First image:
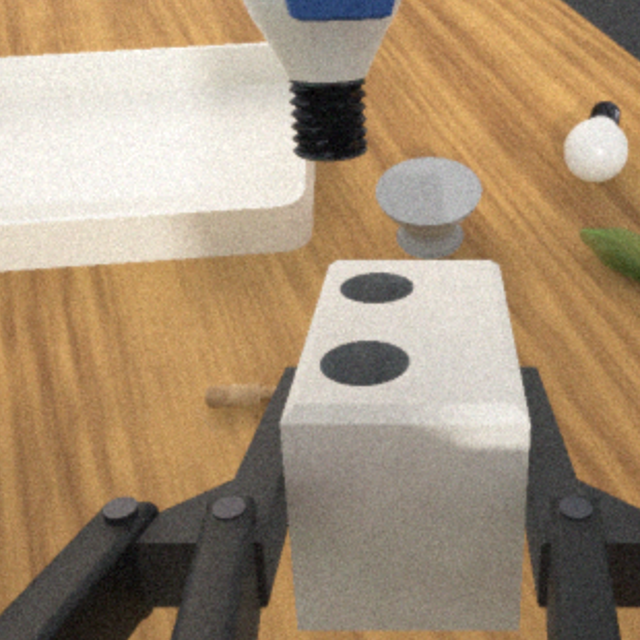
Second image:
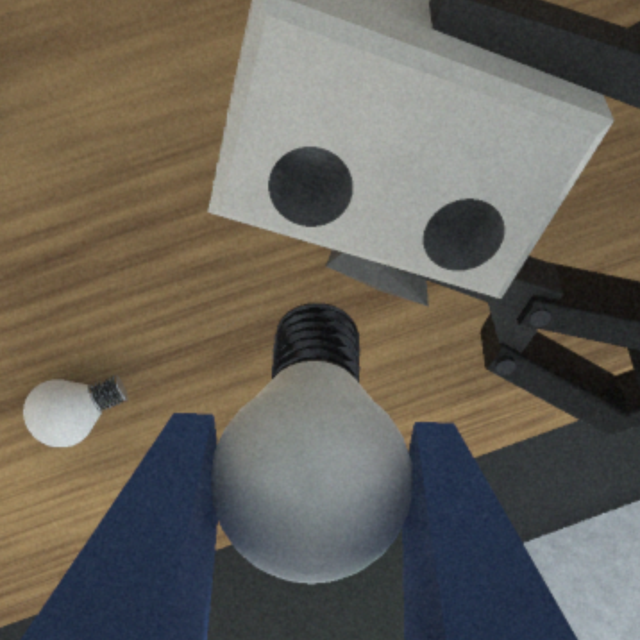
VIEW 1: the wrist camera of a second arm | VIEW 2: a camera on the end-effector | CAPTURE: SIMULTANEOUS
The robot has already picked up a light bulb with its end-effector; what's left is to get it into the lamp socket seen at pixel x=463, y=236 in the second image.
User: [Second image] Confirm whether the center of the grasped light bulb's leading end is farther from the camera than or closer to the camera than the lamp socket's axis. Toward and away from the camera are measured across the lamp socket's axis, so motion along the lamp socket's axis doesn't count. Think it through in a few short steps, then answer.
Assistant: The second image: leading end at [317, 334], lamp socket at [463, 236]
The first image: leading end at [330, 152], lamp socket at [364, 362]
Let g be the gap along the axis, d the offset away from the second image's camera, and s the offset to the right in the second image
s ≈ -26.3 mm
In the second image it looks 9.5 mm out along the axis: 0.56 g + 0.82 d + 0.13 s = 9.5
In the first image it looks 38.4 mm out along the axis: 0.87 g - 0.17 d - 0.47 s = 38.4
Solving: g = 29.1 mm, d = -4.1 mm
Final answer: Closer

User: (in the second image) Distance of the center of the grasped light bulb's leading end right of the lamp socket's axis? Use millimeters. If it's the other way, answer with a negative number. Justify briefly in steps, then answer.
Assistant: Leading end at [317, 334], lamp socket at [463, 236]
Gap along the axis ≈ 29.2 mm
Pushed straight in, it lands at [320, 231]
Its miss has a component of 142.2 px left
Scale that way ≈ 5.41 px/mm
Offset = 142.2 / 5.41 = 26.3 mm
Final answer: -26.3

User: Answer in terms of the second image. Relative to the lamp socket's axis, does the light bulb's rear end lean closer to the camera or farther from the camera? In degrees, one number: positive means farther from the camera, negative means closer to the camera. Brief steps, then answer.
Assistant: If it were straight, the light bulb would be seen about 40° from end-on
It's seen about 40° from end-on
Its rear end leans 40 - 40 = 0°
Final answer: 0
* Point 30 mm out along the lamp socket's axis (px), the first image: [358, 190]
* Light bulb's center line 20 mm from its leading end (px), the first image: [325, 40]
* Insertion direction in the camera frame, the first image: [0.00, 0.93, 0.37]
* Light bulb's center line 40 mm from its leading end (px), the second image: [309, 537]
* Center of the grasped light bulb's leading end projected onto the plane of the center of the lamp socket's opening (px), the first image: [337, 296]

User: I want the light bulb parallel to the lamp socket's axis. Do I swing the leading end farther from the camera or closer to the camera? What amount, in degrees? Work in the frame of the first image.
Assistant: 0 deg

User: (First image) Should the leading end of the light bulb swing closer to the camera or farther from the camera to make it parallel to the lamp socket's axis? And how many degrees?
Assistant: 0 deg

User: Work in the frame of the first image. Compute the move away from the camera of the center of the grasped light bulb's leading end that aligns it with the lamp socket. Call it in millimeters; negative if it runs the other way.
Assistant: -26.3

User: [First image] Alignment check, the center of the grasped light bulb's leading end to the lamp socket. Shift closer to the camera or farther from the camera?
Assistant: Closer
